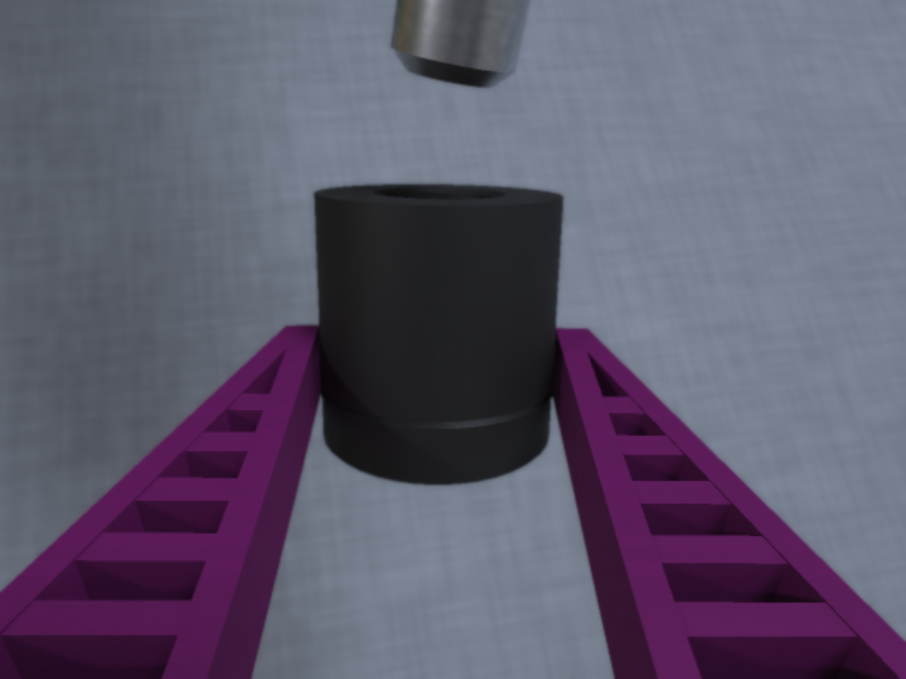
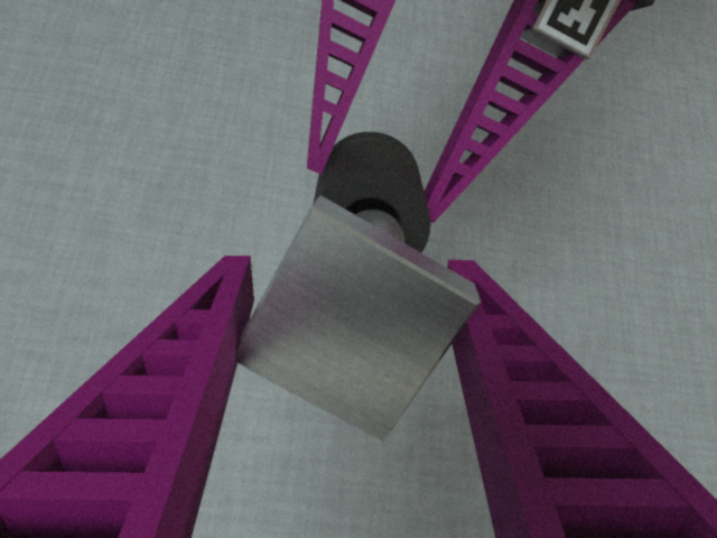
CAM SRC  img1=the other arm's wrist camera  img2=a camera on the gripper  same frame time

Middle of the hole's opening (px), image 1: [439, 192]
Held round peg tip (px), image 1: [449, 77]
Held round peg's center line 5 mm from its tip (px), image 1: [458, 28]
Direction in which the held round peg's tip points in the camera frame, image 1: [-0.19, 0.88, 0.44]
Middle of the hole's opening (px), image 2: [370, 227]
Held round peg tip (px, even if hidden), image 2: [373, 239]
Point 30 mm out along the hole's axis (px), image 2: [371, 295]
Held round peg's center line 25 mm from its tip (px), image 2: [364, 274]
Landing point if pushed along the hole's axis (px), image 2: [372, 214]
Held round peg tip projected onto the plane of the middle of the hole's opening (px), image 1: [448, 195]

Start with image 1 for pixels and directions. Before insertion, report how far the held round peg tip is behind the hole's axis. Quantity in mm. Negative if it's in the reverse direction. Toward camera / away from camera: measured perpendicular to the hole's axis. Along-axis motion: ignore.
-3.3

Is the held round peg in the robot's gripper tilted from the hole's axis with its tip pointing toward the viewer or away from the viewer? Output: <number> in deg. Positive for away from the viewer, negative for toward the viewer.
+10

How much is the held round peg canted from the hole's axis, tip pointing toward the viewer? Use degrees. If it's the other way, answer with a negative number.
-10

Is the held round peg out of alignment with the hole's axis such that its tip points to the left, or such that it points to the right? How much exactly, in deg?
Left, 10 deg

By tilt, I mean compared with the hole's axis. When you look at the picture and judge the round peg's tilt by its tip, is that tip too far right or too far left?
The tip is too far left.

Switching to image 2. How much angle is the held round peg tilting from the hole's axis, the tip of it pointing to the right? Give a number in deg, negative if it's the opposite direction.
+4

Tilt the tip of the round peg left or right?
Left

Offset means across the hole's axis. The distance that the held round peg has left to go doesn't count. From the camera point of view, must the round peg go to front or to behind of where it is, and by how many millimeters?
To behind, 3.4 mm

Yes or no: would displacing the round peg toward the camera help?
No
